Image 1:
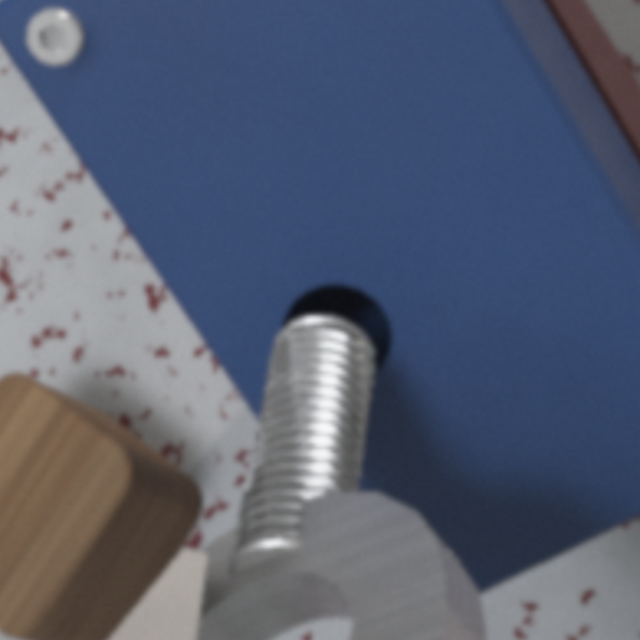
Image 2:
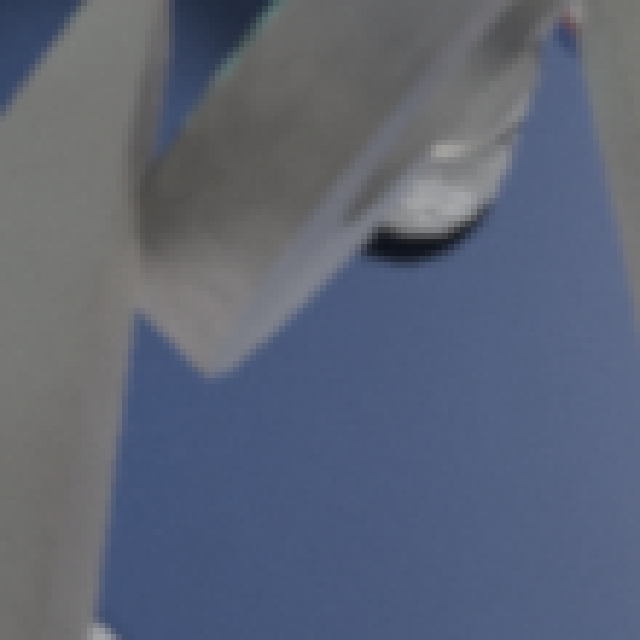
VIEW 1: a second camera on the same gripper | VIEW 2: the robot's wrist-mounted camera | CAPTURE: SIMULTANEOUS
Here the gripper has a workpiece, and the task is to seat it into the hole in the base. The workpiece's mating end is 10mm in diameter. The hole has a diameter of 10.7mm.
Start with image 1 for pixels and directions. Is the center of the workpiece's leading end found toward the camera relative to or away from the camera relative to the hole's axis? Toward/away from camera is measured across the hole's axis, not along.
Away
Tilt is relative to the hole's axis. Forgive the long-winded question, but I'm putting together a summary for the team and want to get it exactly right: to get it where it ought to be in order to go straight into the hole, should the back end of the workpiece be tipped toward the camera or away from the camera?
Toward
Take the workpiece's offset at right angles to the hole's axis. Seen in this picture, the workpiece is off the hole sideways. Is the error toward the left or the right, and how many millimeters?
Toward the left, 0.8 mm
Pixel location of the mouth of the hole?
[336, 336]
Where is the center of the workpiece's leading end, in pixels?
[324, 353]
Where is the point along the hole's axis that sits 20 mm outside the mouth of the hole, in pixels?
[317, 423]
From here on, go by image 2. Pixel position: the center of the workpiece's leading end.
[418, 145]
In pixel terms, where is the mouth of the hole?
[404, 166]
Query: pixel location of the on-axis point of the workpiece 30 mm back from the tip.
[437, 47]
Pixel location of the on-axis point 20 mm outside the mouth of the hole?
[436, 234]
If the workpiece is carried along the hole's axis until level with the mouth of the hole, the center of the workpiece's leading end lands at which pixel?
[416, 140]
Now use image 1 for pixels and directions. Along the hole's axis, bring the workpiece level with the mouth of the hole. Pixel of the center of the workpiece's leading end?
[325, 347]
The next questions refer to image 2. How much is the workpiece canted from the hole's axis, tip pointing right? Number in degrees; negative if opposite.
3
